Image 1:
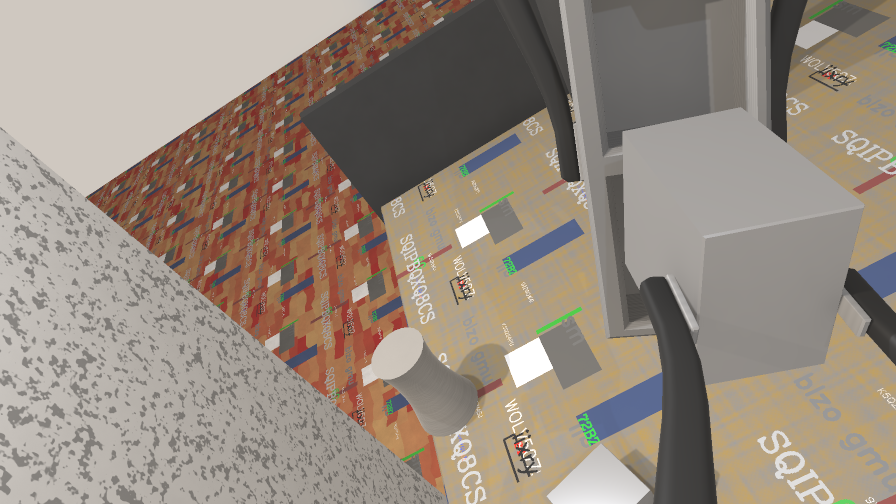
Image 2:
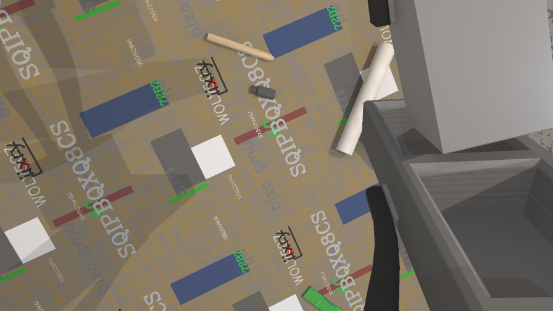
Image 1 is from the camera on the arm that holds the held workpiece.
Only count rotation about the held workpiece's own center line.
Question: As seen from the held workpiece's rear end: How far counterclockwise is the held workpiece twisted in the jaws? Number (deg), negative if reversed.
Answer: 6

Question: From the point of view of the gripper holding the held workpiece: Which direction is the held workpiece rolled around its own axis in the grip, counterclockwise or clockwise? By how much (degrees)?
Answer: counterclockwise, 6°

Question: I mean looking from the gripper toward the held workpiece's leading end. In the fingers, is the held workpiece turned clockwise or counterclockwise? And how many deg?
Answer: counterclockwise, 6°
